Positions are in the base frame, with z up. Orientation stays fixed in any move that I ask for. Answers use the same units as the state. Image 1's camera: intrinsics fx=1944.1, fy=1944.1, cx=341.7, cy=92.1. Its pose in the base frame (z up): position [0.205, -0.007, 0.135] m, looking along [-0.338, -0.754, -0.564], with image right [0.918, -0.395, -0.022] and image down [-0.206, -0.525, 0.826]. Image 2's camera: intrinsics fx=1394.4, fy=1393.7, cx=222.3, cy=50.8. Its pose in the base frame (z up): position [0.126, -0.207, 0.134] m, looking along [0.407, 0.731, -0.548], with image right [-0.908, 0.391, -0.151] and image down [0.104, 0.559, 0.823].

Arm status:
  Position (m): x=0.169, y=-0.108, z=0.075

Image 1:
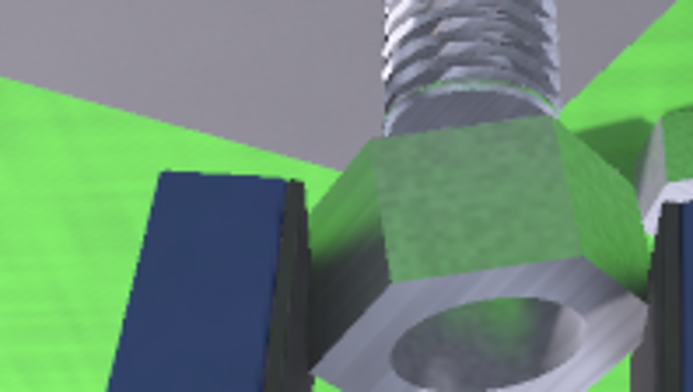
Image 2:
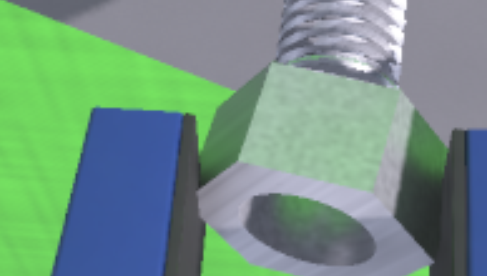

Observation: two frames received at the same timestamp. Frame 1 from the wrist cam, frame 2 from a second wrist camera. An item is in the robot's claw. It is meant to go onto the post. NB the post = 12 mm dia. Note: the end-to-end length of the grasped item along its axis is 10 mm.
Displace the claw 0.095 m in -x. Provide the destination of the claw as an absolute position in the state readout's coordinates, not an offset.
x=0.074, y=-0.108, z=0.075
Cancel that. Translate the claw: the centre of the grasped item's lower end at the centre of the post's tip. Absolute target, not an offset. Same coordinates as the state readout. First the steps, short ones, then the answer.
Now at x=0.169, y=-0.108, z=0.075
Move by x=0.001, y=0.001, z=-0.004
x: 0.169 + 0.001 = 0.170
y: -0.108 + 0.001 = -0.107
z: 0.075 - 0.004 = 0.071
=> x=0.170, y=-0.107, z=0.071
